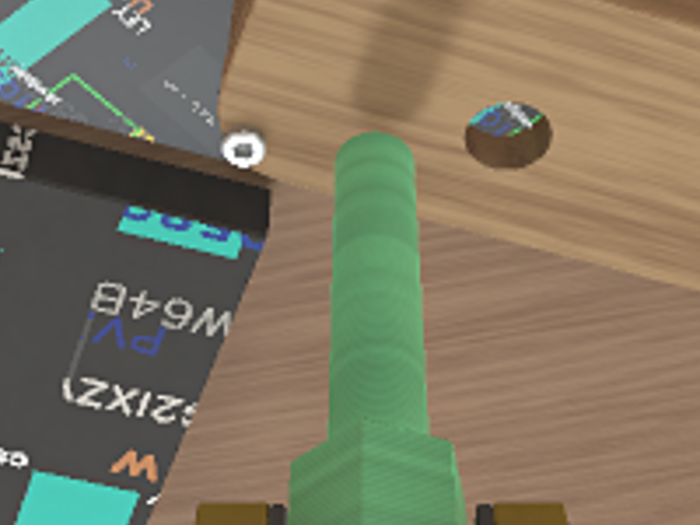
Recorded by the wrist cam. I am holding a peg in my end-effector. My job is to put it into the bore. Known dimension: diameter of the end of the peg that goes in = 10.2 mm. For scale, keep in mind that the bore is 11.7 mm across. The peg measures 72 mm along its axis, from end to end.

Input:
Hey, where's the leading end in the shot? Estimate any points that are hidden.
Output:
(374, 158)
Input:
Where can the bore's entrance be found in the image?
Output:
(508, 136)
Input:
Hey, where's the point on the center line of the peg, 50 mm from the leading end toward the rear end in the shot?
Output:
(379, 501)
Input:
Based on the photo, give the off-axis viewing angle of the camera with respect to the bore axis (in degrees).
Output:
42°
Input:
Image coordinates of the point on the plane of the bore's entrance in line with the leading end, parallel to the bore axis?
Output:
(373, 131)
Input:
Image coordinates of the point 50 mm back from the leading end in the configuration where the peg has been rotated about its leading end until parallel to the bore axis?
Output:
(381, 518)
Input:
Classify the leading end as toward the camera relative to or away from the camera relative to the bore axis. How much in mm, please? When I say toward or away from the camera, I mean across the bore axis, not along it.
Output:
Toward, 3 mm
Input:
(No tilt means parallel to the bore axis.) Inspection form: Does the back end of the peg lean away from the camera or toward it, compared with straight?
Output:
The back end leans 3° toward the camera.
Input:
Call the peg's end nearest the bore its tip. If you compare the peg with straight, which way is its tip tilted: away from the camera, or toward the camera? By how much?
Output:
Away from the camera, 3 degrees
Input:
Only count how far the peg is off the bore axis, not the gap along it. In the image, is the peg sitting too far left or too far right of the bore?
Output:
Left
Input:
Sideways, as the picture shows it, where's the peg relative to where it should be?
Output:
Too far left
